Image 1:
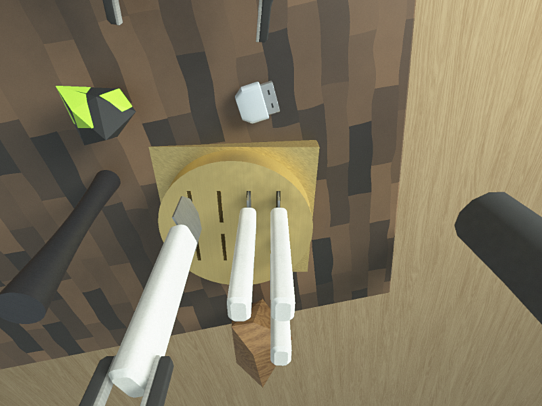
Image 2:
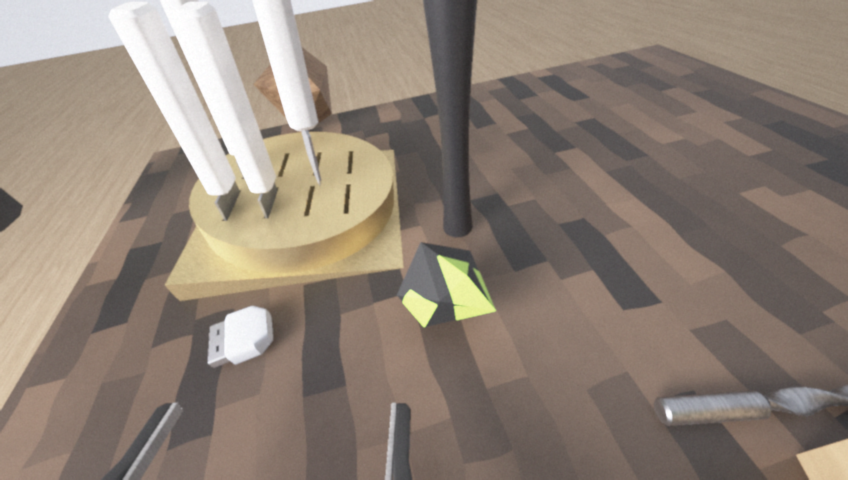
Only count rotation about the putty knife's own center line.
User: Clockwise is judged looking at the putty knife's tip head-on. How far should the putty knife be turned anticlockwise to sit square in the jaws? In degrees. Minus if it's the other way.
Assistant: +19.1
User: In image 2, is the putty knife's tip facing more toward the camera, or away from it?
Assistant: away
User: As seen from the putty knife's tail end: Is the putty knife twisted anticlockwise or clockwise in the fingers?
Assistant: anticlockwise
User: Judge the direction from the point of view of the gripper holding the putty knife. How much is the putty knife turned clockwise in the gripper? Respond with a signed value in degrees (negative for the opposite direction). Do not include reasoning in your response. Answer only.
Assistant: -19.1
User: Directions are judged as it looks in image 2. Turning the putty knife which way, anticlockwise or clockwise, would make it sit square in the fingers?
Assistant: clockwise
